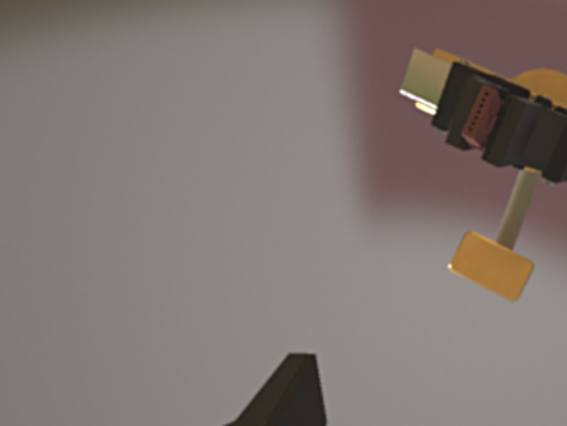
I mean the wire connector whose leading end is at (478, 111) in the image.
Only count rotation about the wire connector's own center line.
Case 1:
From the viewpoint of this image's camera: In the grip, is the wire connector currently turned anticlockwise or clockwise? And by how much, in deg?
1° anticlockwise
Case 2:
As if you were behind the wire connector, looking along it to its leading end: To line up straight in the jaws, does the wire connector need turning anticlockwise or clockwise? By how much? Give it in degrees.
1° anticlockwise
